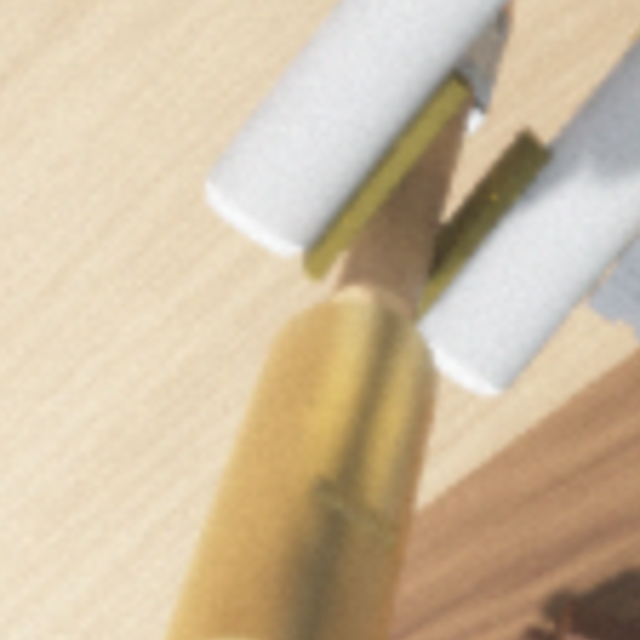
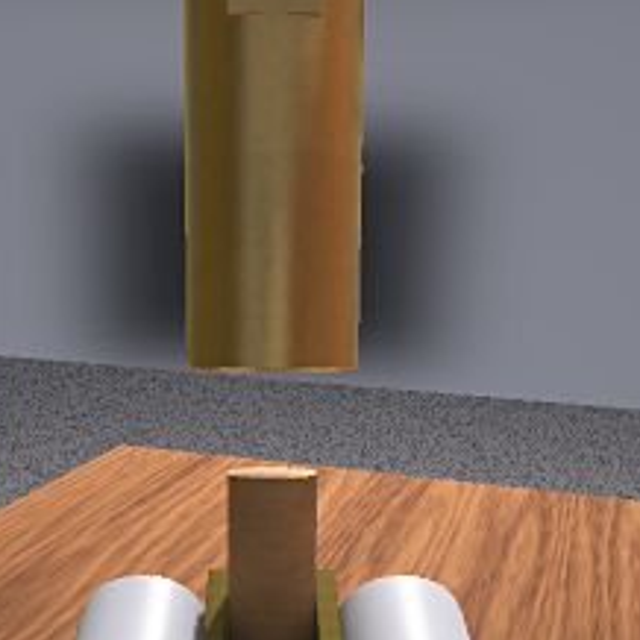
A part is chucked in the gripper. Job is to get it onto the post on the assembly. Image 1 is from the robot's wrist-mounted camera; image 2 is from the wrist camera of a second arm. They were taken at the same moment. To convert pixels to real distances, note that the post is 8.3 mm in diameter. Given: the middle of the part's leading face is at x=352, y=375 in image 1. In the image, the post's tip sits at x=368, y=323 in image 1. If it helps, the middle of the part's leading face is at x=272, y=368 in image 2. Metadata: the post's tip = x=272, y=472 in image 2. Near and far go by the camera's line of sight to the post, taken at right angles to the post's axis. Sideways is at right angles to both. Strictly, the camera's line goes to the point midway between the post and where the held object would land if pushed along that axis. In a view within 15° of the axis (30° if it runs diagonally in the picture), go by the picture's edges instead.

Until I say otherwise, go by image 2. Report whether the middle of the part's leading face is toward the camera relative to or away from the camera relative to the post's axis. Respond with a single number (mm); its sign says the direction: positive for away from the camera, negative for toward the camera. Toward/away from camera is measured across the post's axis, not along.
0.0
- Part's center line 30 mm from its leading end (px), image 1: x=292, y=585
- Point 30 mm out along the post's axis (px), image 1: x=312, y=511
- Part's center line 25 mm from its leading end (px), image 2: x=273, y=72
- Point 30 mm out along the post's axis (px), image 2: x=273, y=126
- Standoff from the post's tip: 9.4 mm
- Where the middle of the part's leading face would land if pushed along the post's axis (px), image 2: x=272, y=472
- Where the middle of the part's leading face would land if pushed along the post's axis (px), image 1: x=368, y=323
